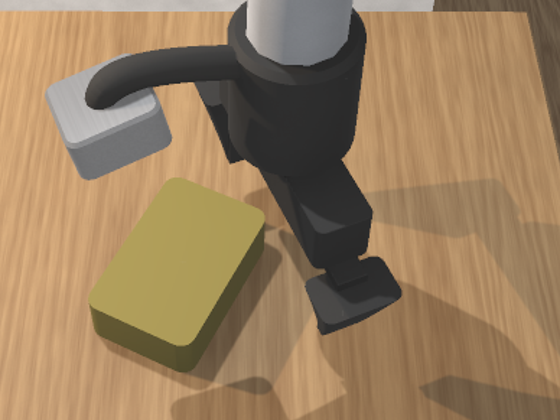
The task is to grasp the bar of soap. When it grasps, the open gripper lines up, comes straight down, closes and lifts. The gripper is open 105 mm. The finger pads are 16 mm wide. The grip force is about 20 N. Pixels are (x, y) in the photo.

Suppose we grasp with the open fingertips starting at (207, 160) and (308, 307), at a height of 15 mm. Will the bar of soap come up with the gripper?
No.
